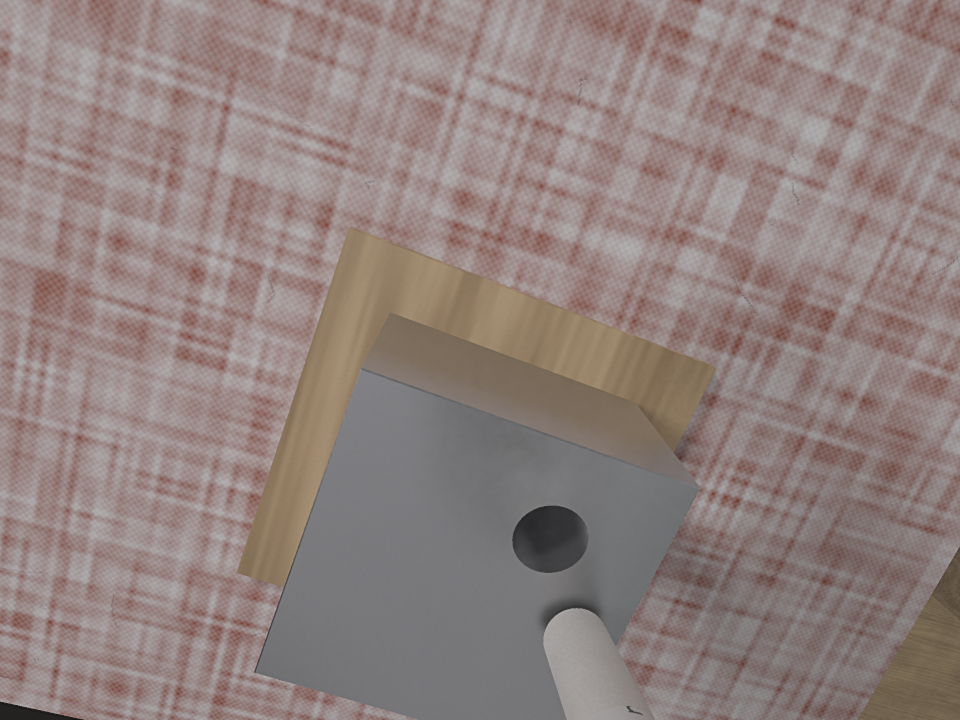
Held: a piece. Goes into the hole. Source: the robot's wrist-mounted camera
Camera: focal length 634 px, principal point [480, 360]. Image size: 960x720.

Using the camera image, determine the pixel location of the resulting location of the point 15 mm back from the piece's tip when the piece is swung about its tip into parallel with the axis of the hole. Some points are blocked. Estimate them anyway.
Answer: [586, 686]
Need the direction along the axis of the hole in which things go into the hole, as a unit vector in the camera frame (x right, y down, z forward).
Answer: [-0.03, -0.28, 0.96]
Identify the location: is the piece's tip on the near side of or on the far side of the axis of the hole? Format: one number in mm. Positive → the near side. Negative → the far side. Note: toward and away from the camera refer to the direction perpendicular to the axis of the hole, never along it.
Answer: -26
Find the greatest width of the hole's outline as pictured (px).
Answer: 77
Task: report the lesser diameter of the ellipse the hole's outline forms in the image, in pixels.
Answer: 67
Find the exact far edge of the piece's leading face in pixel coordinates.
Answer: [581, 664]
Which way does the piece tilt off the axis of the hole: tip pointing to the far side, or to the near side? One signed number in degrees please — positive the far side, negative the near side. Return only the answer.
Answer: 12
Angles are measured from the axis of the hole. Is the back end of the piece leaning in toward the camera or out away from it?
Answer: toward
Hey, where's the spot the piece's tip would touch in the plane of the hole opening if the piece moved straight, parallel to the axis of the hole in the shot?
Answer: [572, 629]
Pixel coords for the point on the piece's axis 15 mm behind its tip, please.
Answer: [589, 672]
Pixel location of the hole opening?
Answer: [550, 539]
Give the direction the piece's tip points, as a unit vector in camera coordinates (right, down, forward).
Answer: [-0.06, -0.06, 1.00]
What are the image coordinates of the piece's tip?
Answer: [574, 637]
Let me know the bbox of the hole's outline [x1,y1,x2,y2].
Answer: [512, 505, 588, 572]
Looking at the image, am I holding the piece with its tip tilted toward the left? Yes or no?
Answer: Yes
